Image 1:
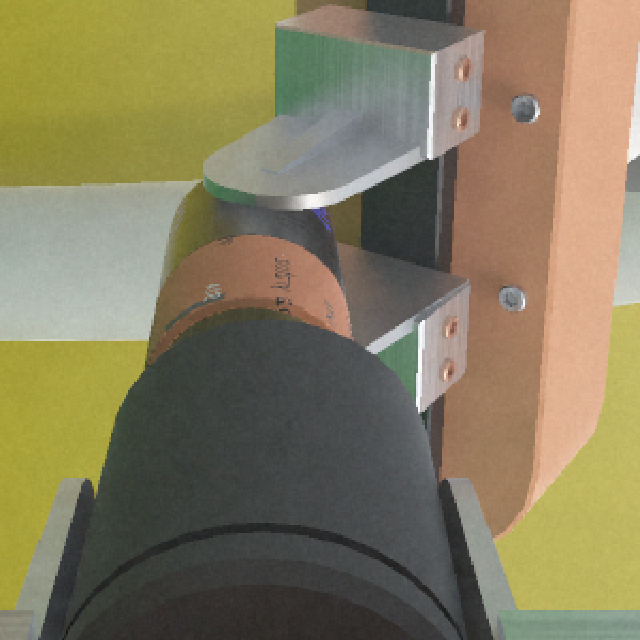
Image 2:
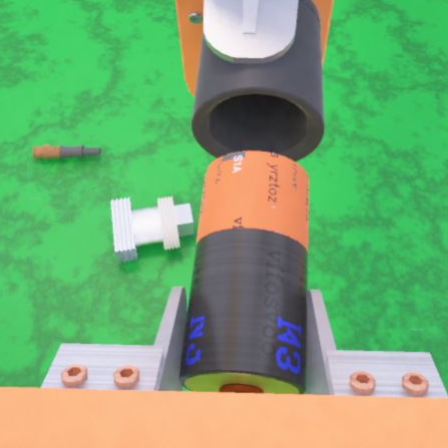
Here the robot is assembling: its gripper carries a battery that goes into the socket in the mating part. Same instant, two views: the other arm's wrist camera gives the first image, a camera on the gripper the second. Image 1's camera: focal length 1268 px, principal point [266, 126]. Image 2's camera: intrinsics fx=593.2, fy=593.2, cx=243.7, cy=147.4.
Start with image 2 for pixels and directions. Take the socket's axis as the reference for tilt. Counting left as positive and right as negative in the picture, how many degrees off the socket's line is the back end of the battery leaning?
1.6°

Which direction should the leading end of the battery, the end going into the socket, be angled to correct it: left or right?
left

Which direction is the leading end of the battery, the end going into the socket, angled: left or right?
right

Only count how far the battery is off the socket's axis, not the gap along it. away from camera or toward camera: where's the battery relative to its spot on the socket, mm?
away from camera, 2 mm
